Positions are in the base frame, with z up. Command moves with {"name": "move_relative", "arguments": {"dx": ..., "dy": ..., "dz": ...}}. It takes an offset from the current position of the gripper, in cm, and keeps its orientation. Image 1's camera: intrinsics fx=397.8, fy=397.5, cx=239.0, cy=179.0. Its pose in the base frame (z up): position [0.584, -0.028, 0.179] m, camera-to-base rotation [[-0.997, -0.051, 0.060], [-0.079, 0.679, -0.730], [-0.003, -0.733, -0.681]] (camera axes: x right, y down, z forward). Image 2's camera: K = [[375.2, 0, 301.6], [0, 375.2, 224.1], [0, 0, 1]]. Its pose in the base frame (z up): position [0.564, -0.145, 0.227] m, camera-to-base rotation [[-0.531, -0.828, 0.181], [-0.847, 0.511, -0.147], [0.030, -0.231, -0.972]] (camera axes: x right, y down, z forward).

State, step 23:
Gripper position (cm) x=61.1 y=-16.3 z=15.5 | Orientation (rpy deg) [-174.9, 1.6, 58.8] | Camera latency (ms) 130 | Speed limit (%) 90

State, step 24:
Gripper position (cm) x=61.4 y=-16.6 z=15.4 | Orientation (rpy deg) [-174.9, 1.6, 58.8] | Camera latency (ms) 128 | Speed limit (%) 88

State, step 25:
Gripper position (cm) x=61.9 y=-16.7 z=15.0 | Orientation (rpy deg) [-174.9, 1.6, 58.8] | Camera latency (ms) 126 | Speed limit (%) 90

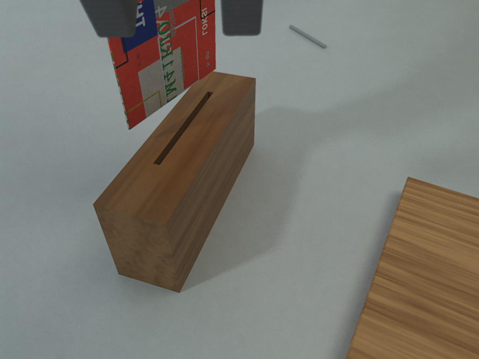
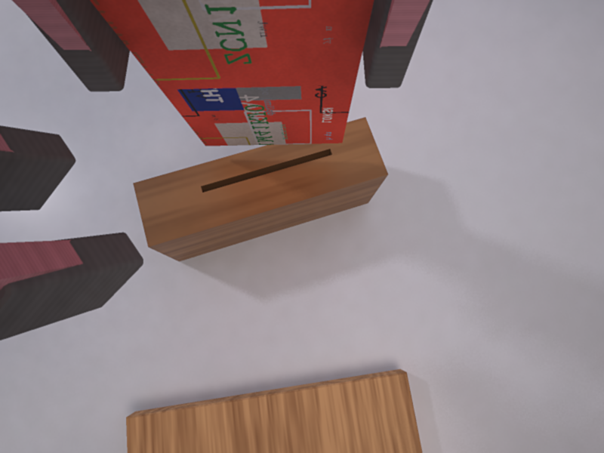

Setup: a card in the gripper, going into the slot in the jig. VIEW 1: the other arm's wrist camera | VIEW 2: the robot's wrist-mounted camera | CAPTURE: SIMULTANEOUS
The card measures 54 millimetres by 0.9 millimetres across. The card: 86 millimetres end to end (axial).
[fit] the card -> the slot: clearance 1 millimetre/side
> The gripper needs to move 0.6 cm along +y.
{"name": "move_relative", "arguments": {"dx": 0.0, "dy": 0.6, "dz": 0.0}}

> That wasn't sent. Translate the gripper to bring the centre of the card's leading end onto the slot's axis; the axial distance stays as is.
{"name": "move_relative", "arguments": {"dx": -0.5, "dy": 0.6, "dz": 0.0}}

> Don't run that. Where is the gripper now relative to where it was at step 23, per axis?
x=0.8 y=-0.4 z=-0.5
